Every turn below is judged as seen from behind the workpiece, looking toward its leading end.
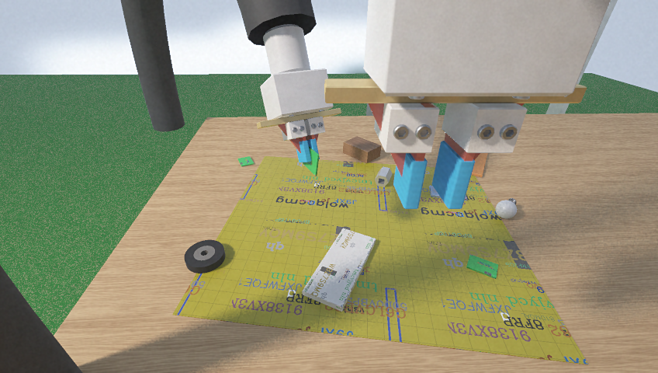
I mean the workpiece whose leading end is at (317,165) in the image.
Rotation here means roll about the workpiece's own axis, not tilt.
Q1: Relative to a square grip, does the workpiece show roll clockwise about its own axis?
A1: no

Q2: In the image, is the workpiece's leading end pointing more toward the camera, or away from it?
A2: toward

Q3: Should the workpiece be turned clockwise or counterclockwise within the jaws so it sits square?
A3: clockwise
